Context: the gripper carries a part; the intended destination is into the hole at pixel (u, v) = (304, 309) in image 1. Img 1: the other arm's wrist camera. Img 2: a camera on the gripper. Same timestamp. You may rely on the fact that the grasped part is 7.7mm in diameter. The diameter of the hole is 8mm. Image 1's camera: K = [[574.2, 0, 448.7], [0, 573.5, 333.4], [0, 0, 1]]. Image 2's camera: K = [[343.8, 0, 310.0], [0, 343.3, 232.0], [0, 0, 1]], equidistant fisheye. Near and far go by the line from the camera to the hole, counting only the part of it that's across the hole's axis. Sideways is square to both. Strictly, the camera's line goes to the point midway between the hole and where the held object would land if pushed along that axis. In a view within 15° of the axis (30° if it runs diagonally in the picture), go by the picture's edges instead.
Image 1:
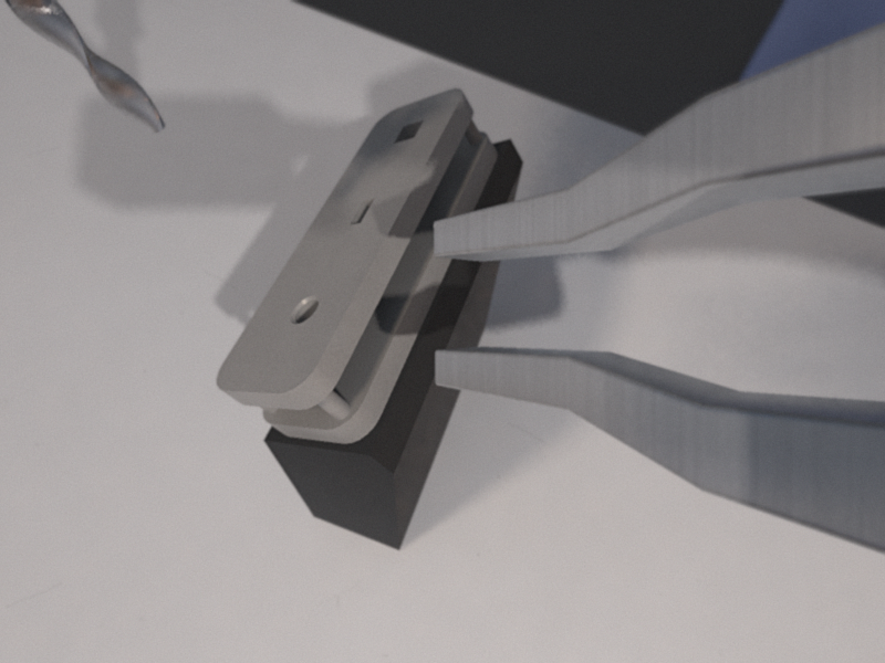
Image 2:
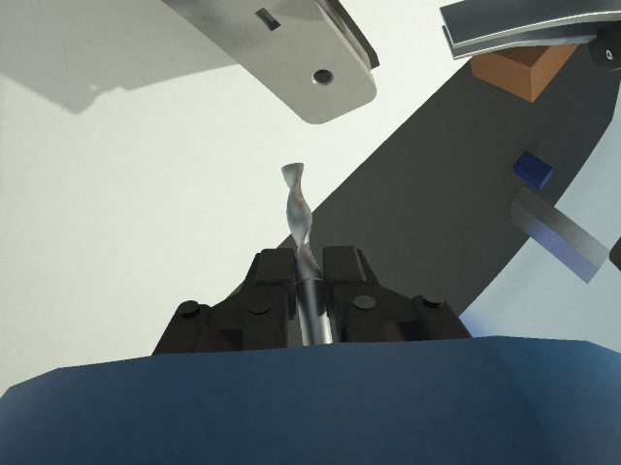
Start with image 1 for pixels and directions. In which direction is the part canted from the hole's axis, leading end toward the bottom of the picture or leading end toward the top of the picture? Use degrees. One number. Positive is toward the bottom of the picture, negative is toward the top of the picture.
-0.7
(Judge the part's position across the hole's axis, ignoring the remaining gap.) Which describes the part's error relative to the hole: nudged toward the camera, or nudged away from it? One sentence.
It's nudged away from the camera.
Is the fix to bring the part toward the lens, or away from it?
Toward the lens, 12.7 mm.
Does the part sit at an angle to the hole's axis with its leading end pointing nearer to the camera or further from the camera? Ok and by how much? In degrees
further, 5.5 degrees
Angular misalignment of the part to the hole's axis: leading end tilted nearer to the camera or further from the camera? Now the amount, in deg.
further, 5.5 degrees
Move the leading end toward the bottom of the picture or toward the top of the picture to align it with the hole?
down
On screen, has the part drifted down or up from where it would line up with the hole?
Up
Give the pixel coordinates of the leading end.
[158, 127]
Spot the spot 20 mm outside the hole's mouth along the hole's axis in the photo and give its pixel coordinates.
[250, 259]
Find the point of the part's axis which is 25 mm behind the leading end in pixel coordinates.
[55, 26]
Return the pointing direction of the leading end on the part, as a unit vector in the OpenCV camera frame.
[0.45, 0.54, 0.71]
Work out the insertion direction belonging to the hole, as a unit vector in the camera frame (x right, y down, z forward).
[0.50, 0.59, 0.64]
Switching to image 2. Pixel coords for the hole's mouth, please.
[322, 77]
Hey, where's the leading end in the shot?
[292, 166]
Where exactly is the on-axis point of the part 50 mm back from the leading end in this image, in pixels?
[314, 320]
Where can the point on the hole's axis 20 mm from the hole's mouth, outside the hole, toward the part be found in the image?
[325, 109]
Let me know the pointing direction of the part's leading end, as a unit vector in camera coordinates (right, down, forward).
[-0.14, -0.90, 0.41]
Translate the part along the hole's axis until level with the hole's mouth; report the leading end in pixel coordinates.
[291, 67]
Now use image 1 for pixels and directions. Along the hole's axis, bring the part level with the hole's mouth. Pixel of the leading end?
[308, 276]
